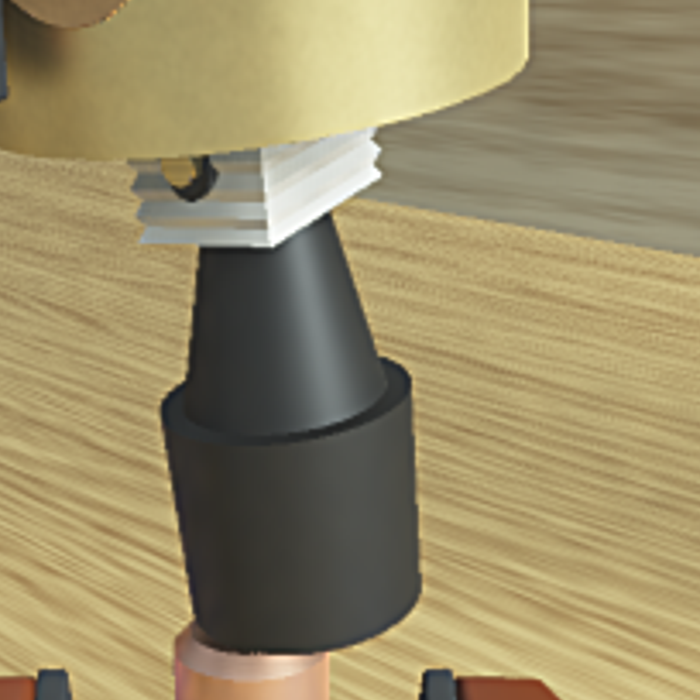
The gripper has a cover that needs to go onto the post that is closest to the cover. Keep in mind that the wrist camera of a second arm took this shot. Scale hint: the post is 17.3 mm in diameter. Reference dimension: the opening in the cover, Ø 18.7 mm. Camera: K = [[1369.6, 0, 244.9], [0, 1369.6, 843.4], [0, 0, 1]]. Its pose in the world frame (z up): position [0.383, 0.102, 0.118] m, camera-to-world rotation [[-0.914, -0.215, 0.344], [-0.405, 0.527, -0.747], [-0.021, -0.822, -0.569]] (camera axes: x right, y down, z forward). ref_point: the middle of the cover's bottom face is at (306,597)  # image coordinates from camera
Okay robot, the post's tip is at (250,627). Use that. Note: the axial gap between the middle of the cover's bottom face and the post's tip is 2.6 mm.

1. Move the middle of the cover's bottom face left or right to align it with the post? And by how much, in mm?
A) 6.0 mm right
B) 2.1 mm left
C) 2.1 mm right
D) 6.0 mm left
D

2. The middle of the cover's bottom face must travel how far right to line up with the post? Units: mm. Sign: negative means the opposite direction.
-6.0

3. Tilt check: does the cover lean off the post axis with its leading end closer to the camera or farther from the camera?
farther

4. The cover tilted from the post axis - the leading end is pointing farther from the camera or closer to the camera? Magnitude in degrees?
farther, 4°

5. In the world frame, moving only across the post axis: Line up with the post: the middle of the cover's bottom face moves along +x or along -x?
+x

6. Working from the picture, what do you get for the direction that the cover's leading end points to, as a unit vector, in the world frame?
[-0.07, -0.10, -0.99]

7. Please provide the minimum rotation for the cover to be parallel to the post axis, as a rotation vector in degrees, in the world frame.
[6, -4, 0]

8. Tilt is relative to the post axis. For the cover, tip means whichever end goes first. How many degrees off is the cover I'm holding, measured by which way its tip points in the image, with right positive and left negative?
6°

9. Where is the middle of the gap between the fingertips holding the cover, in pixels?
(226,81)

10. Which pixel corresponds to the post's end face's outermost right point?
(311,626)

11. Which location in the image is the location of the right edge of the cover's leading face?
(421,585)

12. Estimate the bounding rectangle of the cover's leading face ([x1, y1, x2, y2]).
[193, 543, 422, 657]

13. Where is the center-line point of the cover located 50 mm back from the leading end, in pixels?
(250,80)

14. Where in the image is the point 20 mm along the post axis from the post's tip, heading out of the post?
(247,444)

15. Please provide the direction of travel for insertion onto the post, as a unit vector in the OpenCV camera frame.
[0.02, 0.82, 0.57]

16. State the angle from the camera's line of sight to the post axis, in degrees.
64°

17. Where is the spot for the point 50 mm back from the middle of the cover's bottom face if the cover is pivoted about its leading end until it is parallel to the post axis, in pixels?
(309,69)

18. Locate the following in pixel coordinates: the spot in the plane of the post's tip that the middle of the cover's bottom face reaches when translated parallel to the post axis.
(306,618)
